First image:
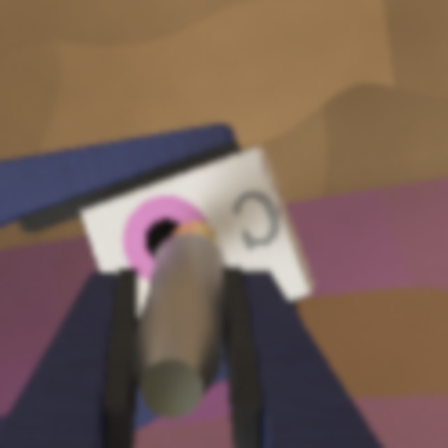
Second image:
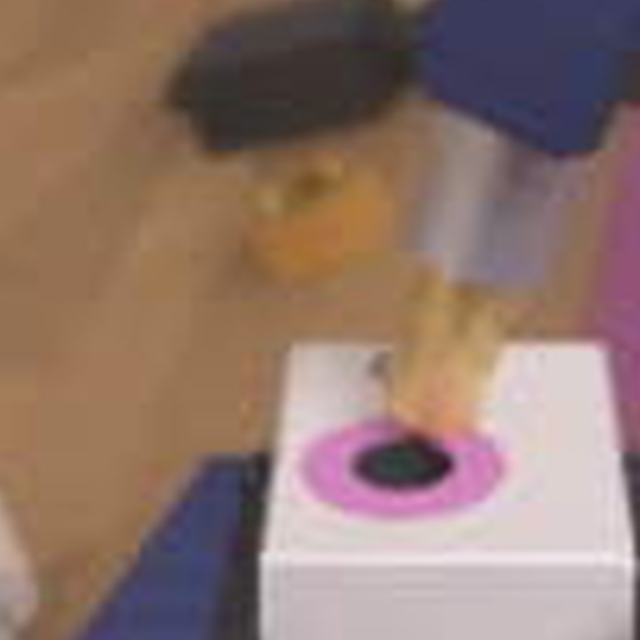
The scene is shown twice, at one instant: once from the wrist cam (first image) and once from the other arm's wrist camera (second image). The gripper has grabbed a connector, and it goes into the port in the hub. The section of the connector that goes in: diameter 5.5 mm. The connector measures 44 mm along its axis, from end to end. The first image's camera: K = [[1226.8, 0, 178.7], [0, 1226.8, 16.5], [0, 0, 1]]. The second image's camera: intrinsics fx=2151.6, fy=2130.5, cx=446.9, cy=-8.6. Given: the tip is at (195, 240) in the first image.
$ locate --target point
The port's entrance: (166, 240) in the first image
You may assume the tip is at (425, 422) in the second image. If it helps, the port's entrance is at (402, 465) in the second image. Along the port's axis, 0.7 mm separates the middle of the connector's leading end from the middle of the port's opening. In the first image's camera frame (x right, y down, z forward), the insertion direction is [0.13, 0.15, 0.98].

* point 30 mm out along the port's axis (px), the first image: (125, 249)
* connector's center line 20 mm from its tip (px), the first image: (186, 296)
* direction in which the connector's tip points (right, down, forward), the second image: [-0.27, 0.91, 0.32]
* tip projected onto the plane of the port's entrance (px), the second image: (425, 433)
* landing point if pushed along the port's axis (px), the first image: (195, 240)

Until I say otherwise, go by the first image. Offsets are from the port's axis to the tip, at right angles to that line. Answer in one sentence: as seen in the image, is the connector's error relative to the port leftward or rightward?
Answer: Its error is rightward.

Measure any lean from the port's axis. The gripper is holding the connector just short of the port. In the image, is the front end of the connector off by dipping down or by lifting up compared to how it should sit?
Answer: up

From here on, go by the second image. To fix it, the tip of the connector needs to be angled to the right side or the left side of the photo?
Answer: It needs to be angled to the right side.

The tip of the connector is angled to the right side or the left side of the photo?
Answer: It is angled to the left side.
